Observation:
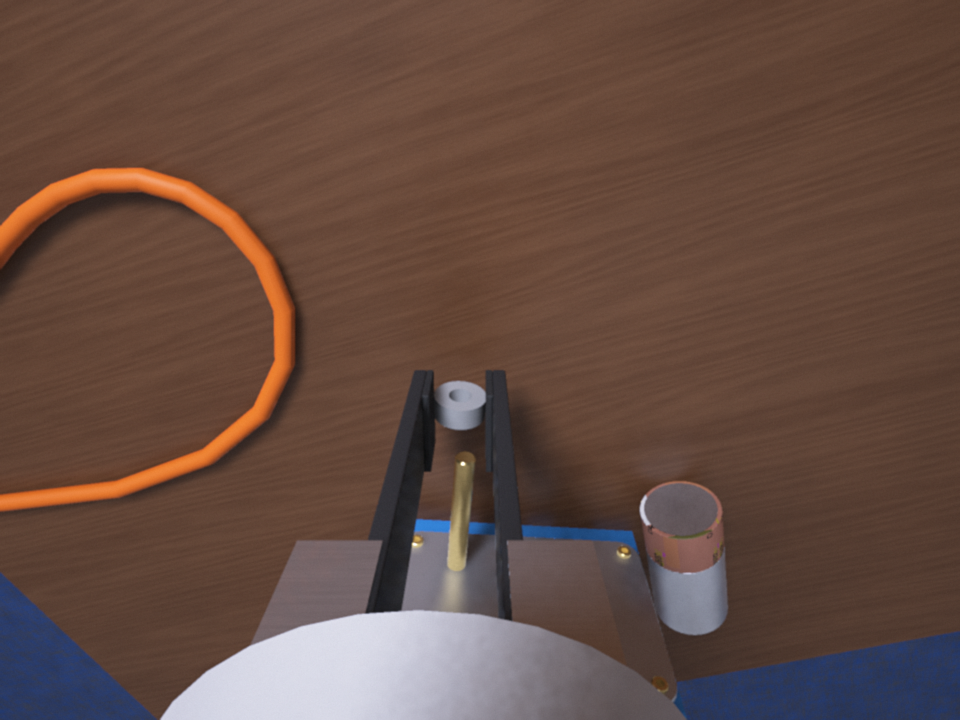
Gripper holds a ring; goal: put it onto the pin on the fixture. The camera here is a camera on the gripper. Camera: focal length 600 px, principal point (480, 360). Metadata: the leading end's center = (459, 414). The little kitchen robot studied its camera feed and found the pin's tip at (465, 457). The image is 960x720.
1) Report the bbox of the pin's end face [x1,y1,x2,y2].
[456, 451, 474, 462]
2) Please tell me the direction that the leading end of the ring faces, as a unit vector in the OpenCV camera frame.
[-0.07, 0.86, 0.51]
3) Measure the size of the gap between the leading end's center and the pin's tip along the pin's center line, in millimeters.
13 mm
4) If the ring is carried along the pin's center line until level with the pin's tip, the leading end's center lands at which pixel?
(456, 451)
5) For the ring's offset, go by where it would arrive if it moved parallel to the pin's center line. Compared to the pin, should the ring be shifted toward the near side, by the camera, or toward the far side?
Toward the near side, 2 mm.
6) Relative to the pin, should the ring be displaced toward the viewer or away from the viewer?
Toward the viewer
